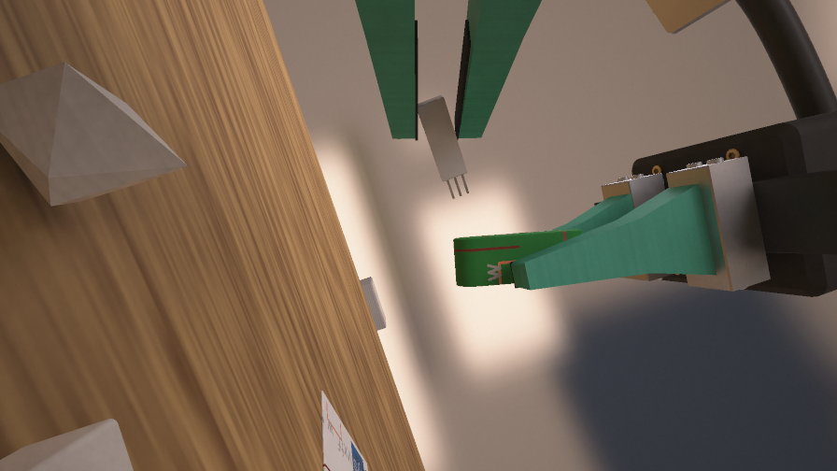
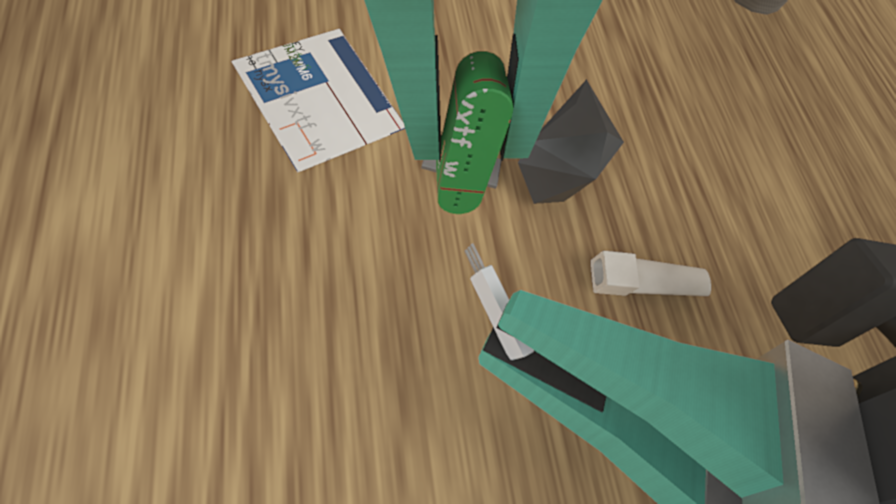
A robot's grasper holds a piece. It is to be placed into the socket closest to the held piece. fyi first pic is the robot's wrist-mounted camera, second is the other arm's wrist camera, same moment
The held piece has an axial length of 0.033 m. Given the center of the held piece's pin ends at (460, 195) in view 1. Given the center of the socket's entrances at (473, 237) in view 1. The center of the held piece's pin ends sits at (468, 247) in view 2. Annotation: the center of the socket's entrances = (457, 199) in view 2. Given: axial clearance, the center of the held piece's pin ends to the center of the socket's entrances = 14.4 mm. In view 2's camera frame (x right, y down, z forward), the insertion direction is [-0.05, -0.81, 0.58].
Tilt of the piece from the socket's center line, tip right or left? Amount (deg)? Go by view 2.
left, 21°

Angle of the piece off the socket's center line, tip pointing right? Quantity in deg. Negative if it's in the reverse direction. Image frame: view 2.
-21

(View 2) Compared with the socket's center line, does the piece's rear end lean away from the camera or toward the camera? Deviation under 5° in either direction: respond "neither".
away

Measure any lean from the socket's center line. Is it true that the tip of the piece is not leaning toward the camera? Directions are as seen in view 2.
No

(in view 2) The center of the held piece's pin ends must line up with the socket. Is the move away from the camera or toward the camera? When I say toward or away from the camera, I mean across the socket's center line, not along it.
toward
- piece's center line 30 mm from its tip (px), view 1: (432, 110)
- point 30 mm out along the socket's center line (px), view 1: (467, 149)
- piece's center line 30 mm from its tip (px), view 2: (516, 345)
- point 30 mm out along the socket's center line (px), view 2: (464, 287)
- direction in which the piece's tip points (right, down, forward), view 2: [-0.43, -0.89, 0.18]
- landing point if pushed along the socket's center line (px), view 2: (465, 208)
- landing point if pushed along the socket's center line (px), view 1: (463, 238)

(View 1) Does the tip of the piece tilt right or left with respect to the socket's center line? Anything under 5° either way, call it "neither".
right

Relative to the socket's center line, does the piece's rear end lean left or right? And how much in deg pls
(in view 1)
left, 13°
